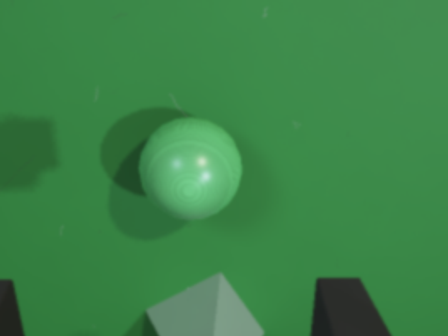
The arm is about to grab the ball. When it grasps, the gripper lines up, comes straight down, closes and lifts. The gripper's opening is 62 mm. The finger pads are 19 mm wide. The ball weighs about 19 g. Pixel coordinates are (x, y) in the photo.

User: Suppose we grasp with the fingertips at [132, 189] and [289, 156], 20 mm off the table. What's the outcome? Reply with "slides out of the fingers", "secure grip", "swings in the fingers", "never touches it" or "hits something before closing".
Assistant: secure grip
